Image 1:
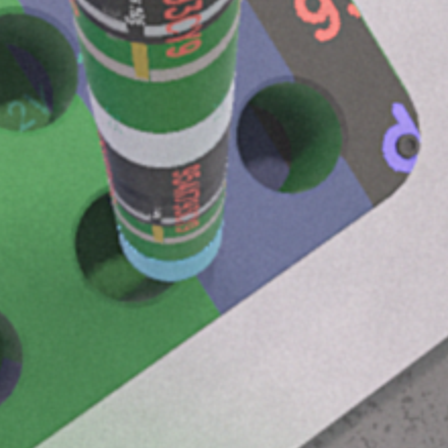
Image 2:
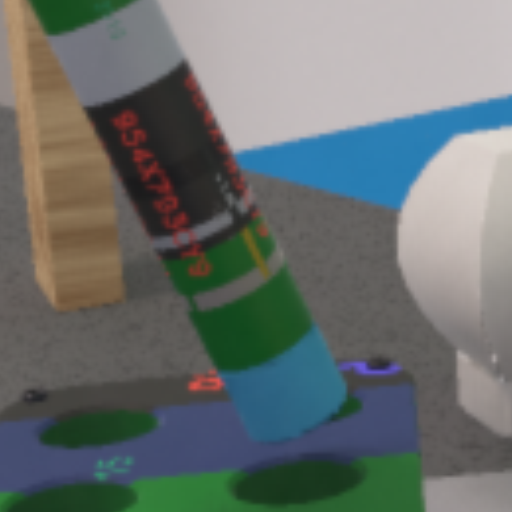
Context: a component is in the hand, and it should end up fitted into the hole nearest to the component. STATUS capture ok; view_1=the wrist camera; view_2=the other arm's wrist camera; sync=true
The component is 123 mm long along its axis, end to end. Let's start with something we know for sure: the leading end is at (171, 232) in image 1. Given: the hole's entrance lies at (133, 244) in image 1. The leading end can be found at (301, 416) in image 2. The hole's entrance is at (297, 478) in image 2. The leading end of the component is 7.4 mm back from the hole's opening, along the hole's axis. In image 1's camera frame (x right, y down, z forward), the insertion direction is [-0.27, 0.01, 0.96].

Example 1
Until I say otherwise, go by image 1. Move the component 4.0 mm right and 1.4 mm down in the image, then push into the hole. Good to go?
No. That move goes the wrong way. Swing the component's tail end 15 degrees right and 12 degrees down in the image, pivoting on its leading end. Shift the component 4.0 mm left and 1.4 mm down in the image. Then slide it straight in.
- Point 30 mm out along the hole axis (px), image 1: (184, 235)
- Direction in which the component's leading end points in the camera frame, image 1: [0.00, 0.23, 0.97]
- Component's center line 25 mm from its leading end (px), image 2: (225, 264)
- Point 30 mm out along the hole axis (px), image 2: (277, 269)
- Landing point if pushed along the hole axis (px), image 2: (305, 466)
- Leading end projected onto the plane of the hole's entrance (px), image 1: (158, 235)
